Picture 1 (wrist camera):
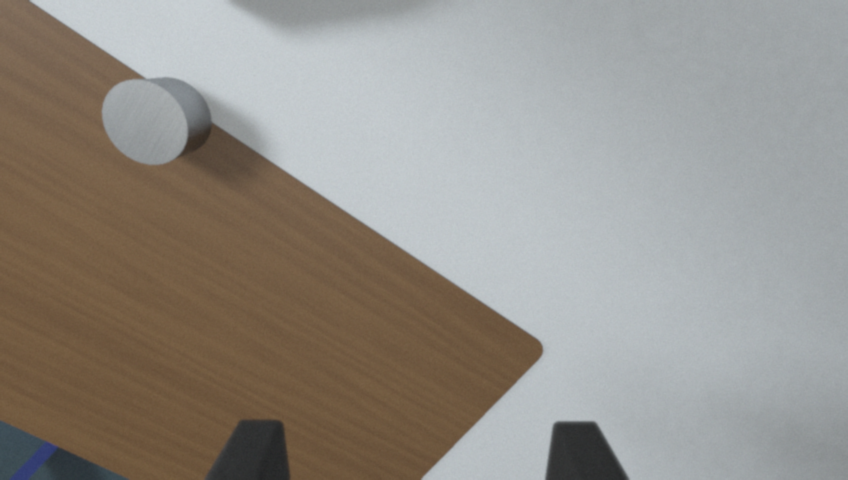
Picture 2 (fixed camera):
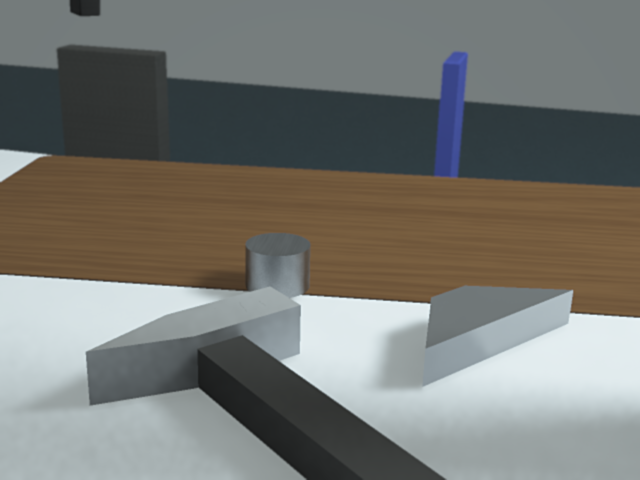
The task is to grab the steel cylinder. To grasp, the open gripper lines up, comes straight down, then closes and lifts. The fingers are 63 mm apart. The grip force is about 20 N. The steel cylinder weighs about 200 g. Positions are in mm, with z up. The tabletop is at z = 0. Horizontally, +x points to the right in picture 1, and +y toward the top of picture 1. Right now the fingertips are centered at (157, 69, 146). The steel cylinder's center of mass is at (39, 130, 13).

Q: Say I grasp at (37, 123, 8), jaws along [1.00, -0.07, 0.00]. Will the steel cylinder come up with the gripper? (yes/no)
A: yes
